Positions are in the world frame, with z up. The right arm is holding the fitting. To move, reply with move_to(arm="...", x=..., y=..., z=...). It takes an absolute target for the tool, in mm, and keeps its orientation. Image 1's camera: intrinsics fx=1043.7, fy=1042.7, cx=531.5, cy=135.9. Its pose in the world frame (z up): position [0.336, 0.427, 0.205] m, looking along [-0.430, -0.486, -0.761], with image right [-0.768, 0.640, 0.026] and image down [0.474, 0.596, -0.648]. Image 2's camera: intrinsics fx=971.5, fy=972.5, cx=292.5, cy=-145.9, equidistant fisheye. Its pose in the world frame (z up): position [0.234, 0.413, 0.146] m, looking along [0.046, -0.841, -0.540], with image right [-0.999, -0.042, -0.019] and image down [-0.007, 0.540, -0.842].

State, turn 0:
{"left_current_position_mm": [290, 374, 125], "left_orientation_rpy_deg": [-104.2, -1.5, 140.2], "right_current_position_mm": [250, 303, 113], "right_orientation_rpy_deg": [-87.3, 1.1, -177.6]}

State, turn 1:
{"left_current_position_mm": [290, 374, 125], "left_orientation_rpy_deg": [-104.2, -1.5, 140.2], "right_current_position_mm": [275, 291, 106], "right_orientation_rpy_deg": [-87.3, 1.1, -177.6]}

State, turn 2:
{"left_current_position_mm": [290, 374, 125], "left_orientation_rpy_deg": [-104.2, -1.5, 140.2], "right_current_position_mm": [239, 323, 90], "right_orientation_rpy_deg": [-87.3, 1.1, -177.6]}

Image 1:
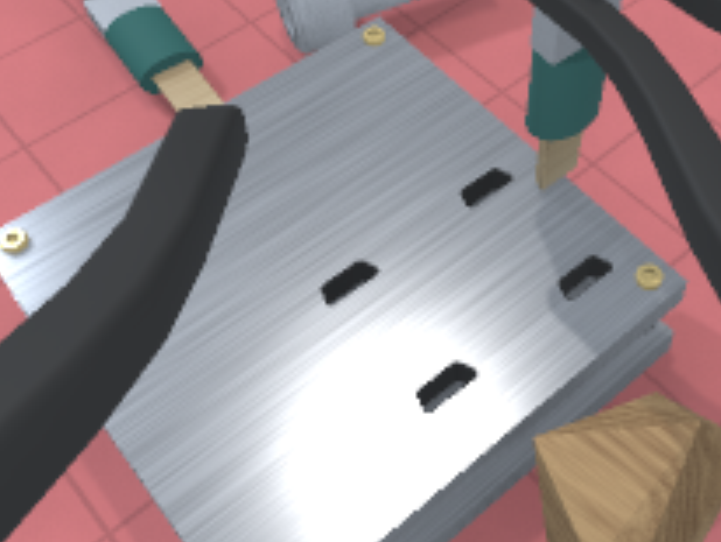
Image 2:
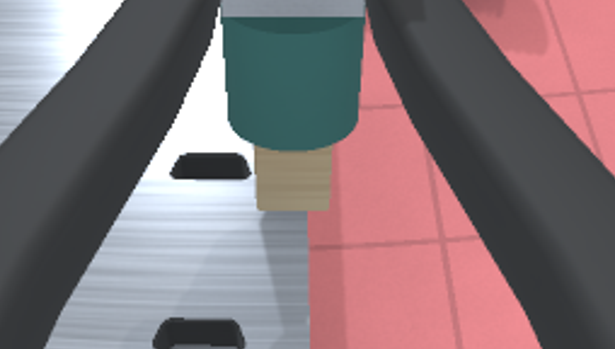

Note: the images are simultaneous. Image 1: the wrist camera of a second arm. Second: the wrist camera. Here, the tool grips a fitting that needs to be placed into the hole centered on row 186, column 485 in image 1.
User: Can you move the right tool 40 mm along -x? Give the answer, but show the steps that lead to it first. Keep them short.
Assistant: Now at [239, 323, 90]
Move by [-40, 0, 0]
x: 239 - 40 = 199
y: 323 + 0 = 323
z: 90 + 0 = 90
=> move_to(arm="right", x=199, y=323, z=90)
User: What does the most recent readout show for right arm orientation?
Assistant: [-87.3, 1.1, -177.6]
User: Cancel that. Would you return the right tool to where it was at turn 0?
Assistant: move_to(arm="right", x=250, y=303, z=113)
